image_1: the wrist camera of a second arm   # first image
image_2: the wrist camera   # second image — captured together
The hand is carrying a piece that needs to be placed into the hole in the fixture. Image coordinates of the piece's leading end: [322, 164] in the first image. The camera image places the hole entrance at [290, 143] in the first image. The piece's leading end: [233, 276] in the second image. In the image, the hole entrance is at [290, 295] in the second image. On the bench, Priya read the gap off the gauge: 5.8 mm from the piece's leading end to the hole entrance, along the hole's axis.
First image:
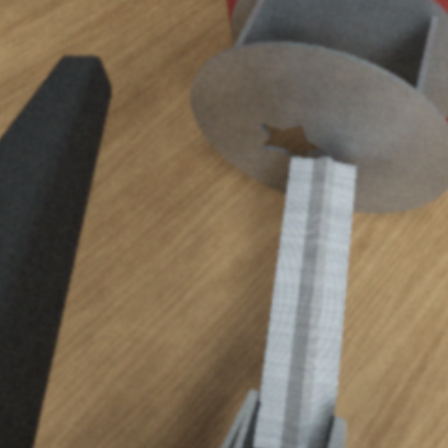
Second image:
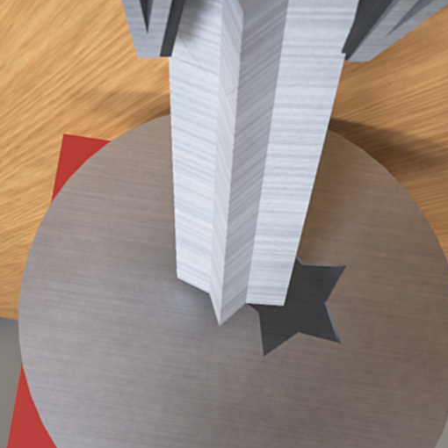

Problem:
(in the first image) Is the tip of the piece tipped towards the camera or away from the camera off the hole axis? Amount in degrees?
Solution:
Towards, 15 degrees
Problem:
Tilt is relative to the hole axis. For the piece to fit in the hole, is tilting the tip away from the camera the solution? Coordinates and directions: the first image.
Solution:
Yes
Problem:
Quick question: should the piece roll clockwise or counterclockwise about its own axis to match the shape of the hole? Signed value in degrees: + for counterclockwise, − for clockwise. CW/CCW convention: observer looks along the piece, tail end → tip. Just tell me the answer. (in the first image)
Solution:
-8
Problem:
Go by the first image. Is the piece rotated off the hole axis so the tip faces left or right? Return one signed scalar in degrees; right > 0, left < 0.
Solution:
-12
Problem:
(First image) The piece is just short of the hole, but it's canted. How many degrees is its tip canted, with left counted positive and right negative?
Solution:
+12°
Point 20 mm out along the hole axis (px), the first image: [277, 176]
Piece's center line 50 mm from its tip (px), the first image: [311, 266]
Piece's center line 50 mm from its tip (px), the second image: [242, 186]
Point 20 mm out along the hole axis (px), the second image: [308, 286]
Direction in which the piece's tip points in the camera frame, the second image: [0.10, 0.55, 0.83]
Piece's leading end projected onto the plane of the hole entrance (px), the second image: [230, 278]
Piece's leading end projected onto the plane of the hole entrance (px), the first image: [325, 155]
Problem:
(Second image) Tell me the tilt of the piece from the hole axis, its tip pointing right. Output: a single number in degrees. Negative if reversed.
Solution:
+7
